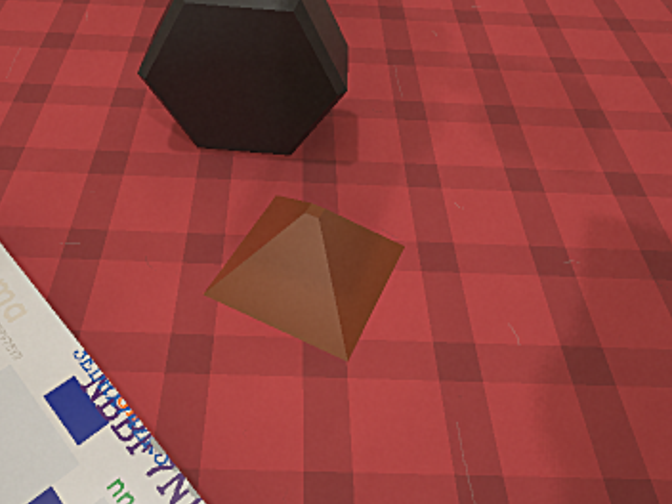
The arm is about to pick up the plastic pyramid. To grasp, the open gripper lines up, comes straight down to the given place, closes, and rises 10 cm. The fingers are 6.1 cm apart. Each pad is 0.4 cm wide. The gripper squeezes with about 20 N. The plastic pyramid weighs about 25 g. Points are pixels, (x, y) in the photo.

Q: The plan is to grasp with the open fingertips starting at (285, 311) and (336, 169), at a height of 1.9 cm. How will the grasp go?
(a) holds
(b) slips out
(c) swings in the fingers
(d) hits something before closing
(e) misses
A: b
